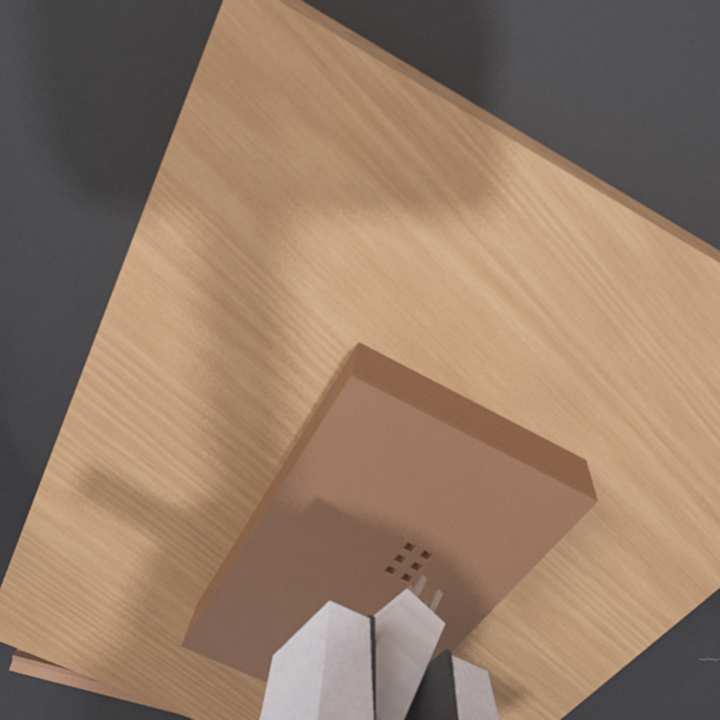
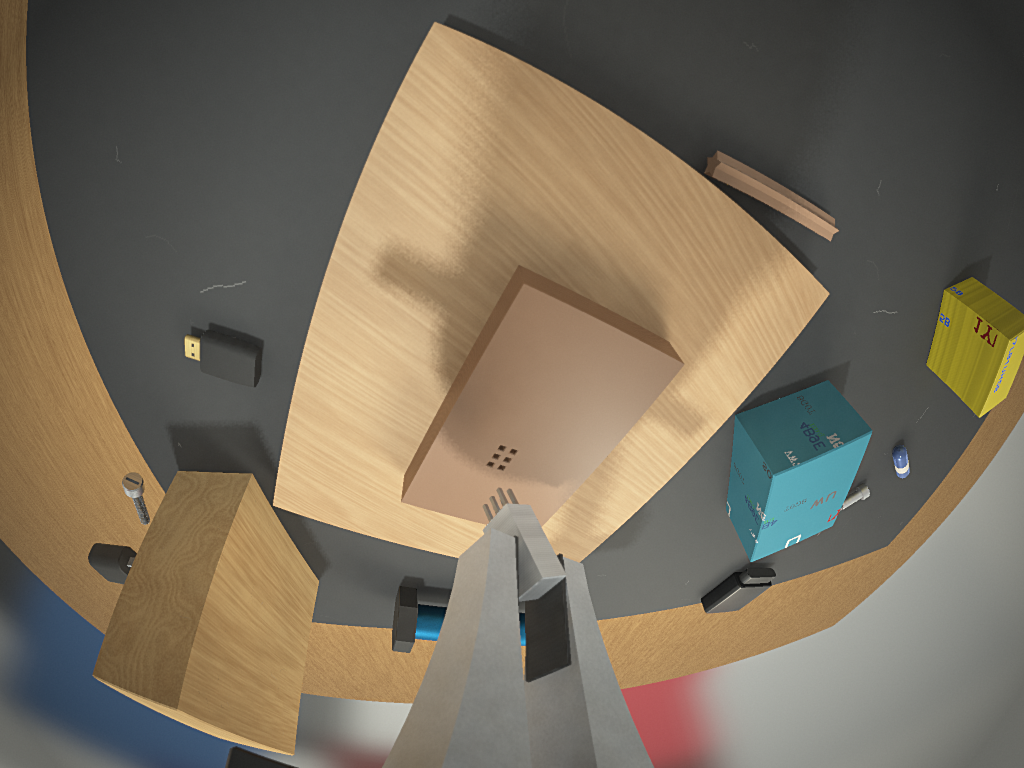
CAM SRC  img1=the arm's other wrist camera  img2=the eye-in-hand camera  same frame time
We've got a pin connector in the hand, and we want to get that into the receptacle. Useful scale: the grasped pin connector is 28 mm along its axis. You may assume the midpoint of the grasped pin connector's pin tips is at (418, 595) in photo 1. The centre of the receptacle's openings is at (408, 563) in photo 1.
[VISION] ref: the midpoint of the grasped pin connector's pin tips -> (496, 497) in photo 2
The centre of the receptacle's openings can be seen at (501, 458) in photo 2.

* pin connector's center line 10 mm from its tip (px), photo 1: (397, 636)
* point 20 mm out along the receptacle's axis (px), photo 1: (402, 656)
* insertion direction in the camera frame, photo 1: [0.10, -0.49, 0.86]
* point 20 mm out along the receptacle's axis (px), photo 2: (507, 516)
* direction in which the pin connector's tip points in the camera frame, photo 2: [-0.38, -0.63, 0.68]
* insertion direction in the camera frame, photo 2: [-0.08, -0.59, 0.80]
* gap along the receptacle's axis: 10.7 mm
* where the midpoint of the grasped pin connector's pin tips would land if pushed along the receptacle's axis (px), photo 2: (494, 468)
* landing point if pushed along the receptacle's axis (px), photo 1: (420, 549)
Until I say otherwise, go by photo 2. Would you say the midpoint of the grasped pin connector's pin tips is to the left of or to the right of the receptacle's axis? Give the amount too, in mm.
2.2 mm left
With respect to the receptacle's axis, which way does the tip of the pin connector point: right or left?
left
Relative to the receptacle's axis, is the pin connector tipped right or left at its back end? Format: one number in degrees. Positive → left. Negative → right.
-17
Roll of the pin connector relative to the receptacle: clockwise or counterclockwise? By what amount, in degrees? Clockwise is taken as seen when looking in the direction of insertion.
7° clockwise
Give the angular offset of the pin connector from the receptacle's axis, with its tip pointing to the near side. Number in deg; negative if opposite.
7
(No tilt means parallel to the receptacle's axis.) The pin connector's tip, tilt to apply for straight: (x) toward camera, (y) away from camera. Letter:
y
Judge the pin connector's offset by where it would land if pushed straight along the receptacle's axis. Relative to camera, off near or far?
Far
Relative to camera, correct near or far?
Near
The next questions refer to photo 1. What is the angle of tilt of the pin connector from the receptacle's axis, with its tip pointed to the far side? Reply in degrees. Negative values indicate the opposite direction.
6
